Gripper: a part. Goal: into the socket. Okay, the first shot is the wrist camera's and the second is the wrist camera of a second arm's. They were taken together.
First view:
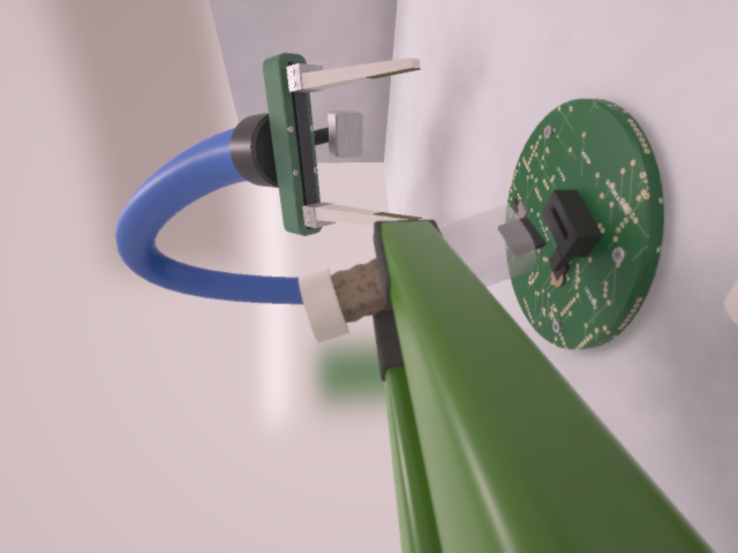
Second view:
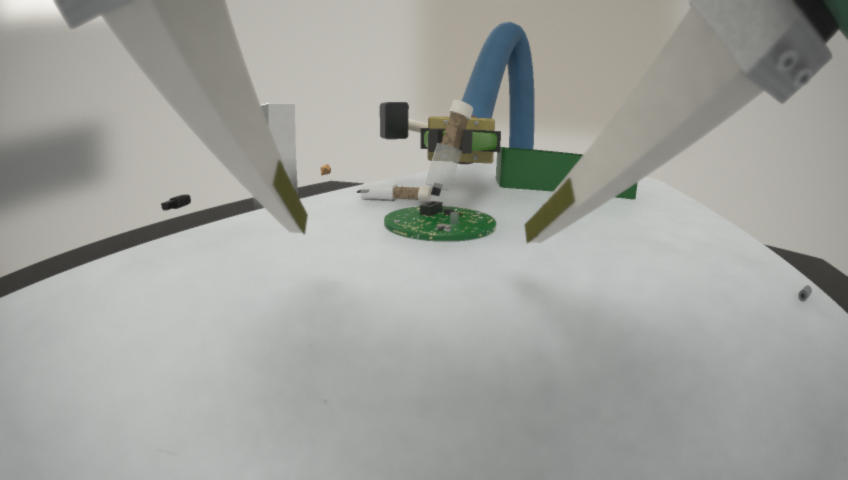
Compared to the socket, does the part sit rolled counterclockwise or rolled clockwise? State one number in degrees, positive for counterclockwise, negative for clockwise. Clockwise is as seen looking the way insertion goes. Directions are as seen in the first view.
-3
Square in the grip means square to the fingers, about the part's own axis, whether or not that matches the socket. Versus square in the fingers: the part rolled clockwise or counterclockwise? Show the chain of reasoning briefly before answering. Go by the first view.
Across its tip, its midline runs from (526,218) to (545,244)
Square in the fingers, that would run from (525,222) to (546,239)
So it's rolled about 21° clockwise
Answer: Clockwise
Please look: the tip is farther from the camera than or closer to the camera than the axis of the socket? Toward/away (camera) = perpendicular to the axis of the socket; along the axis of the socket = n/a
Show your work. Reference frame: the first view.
The first view: tip at (535,230), socket at (558,223)
The second view: tip at (434,195), socket at (431,203)
Let g be the gap along the axis, d the offset away from the first view's camera, and s the offset downward in the first view
s ≈ 2.2 mm
In the first view it looks 6.4 mm out along the axis: 0.87 g + 0.5 d = 6.4
In the second view it looks 6.5 mm out along the axis: 0.98 g - 0.2 d + 0.07 s = 6.5
Solving: g = 6.7 mm, d = 1.1 mm
Answer: Farther
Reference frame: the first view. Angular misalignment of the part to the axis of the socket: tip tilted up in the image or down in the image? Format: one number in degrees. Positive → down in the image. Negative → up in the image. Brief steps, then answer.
Tip at (535,230)
50 mm back along its center line: (387,282)
If it were straight, that would be at (379,234)
The difference has a component of 47.5 px down in the image
At about 3.22 px/mm, that's 47.5 / 3.22 = 14.8 mm
Its tail end leans asin(14.8 / 50) = 17° that way, so its tip points up in the image
Answer: -17
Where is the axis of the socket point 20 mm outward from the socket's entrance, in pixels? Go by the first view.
(496,224)
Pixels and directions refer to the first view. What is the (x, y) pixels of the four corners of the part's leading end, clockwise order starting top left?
(526,216), (546,242), (544,246), (525,219)
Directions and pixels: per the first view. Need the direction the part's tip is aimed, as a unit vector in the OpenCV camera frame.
[0.94, -0.33, 0.05]
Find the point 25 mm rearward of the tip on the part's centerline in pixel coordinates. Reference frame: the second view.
(444,165)
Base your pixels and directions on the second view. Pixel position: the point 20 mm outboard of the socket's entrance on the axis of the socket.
(432,178)
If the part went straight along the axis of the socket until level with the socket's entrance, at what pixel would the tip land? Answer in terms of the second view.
(434,203)
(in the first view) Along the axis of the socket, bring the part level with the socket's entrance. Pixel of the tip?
(555,230)
